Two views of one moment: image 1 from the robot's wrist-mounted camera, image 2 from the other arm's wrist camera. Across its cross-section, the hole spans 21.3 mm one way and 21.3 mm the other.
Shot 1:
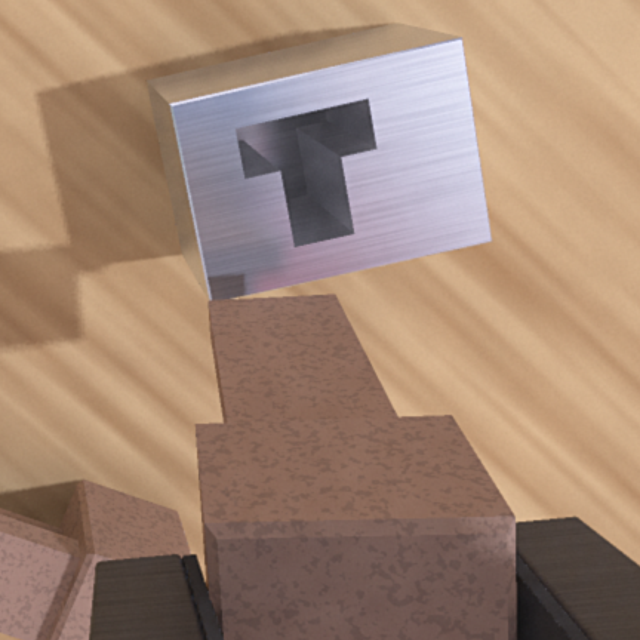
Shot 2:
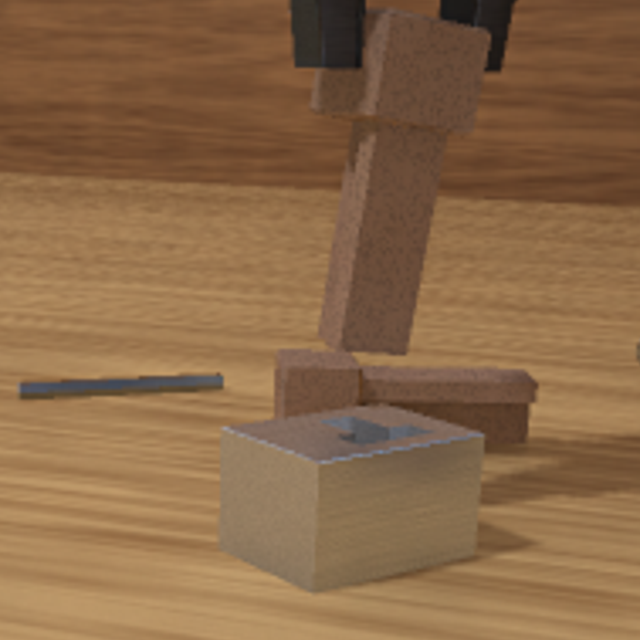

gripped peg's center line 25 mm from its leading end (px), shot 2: (370, 235)
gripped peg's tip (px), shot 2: (351, 345)
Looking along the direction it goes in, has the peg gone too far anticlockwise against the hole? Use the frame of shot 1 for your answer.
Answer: No
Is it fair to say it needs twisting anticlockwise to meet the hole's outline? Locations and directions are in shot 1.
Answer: Yes
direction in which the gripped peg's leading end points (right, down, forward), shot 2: [-0.15, 0.94, 0.31]
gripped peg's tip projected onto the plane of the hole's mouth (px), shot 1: (254, 325)
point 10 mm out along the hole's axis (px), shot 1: (332, 192)
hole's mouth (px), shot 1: (313, 177)
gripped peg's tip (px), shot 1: (274, 355)
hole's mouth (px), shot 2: (365, 428)
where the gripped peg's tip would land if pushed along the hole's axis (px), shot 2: (348, 401)
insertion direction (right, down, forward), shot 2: [-0.02, 0.93, 0.37]
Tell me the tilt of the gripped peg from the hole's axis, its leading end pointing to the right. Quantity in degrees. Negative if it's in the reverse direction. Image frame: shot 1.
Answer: 8
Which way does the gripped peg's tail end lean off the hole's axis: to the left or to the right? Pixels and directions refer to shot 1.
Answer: left
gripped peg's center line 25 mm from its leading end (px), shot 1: (296, 429)
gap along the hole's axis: 13 mm
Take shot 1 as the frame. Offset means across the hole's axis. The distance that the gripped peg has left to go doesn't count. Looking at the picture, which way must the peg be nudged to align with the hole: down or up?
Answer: Up
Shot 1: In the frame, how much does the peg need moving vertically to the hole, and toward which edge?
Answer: 25 mm, toward the top edge
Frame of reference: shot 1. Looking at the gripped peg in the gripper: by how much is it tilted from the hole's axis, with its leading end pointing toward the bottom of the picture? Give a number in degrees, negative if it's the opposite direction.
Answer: 0
